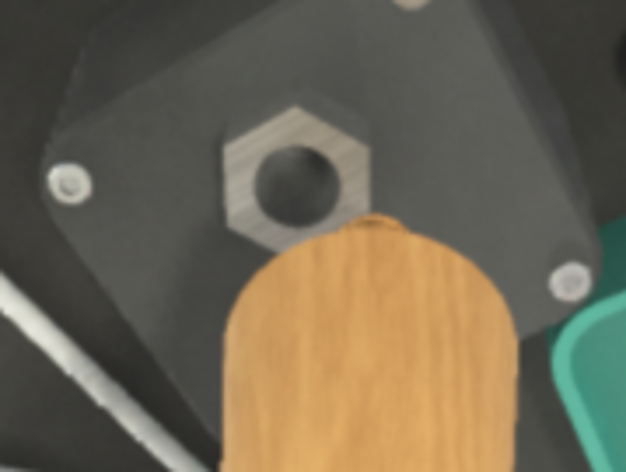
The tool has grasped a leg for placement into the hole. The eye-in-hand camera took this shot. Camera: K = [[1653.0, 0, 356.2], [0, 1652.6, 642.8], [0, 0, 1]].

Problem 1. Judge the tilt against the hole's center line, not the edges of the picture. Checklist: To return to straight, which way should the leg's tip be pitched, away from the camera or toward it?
The tip should be pitched 4.6° away from the camera.
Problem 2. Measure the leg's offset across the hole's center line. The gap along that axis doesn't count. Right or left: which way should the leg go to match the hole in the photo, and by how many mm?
Left, 9.0 mm
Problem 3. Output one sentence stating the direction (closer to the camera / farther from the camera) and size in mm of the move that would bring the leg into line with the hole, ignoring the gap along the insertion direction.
Move it 1.2 mm closer to the camera.
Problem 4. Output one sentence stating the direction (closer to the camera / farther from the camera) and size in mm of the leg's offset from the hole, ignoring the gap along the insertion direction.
The leg is 1.2 mm farther from the camera.
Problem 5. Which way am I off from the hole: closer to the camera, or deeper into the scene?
Deeper into the scene.
